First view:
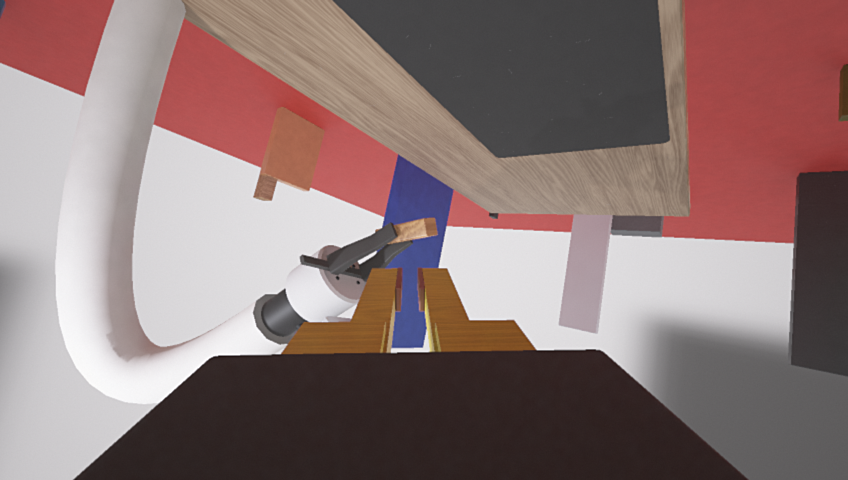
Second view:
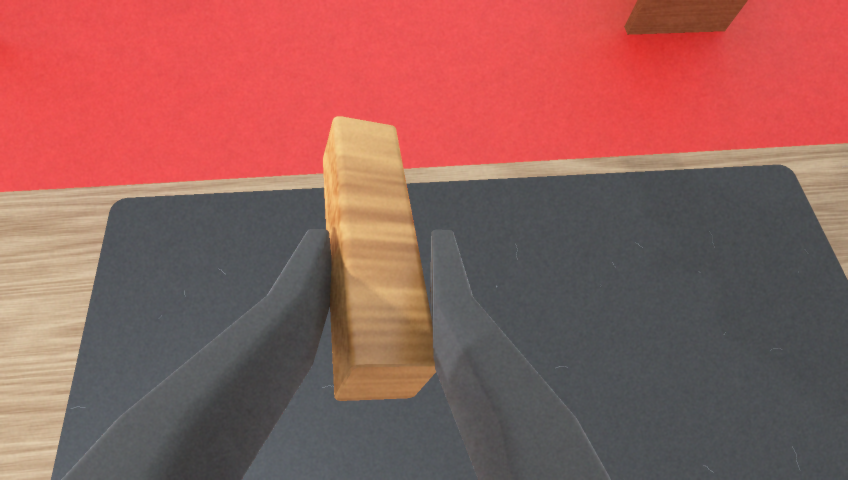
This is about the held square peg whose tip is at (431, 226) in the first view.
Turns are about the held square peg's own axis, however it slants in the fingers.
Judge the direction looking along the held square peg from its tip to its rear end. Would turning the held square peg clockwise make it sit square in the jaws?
yes
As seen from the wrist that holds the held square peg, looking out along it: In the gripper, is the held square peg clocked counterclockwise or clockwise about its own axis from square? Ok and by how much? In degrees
clockwise, 19.1°
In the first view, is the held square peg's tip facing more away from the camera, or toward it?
toward
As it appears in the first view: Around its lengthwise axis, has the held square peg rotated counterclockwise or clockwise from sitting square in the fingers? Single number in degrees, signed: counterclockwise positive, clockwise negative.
19.1
